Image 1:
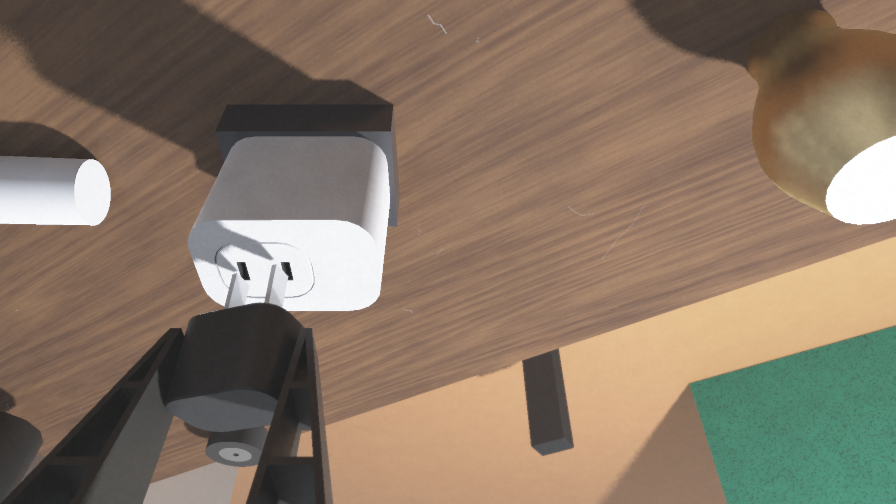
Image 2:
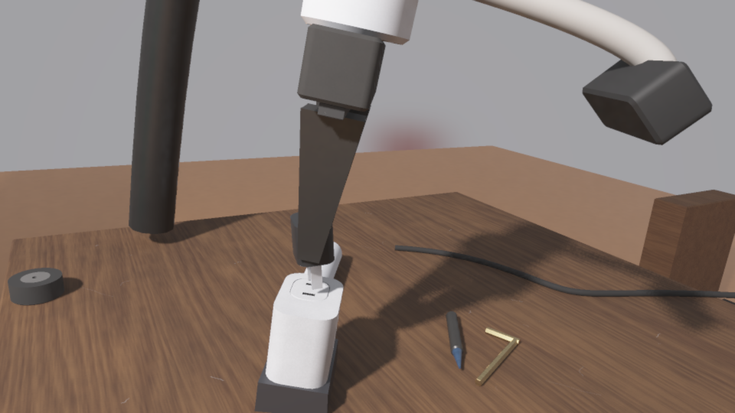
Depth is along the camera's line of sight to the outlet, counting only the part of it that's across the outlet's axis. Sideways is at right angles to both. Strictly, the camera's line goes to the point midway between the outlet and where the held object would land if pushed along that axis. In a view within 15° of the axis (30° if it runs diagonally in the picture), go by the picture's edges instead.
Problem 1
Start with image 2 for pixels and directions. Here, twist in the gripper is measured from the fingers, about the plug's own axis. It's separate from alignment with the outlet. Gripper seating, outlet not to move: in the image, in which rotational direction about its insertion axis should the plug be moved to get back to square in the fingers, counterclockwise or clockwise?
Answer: Clockwise
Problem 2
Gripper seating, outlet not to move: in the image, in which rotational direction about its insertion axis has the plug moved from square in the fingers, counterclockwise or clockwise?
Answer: Counterclockwise
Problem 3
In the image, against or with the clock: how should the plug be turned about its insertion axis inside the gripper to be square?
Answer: with the clock
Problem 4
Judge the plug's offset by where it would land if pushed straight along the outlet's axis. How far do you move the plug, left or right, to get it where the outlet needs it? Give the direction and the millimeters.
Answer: 2.4 mm left
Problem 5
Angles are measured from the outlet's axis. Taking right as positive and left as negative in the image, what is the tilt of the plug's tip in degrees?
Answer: 11°
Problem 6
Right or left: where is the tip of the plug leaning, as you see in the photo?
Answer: right
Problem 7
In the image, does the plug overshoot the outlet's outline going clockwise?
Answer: No.
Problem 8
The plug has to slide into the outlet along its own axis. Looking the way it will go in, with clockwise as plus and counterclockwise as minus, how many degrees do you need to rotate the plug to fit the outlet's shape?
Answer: +19°
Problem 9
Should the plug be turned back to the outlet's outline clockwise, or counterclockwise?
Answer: clockwise
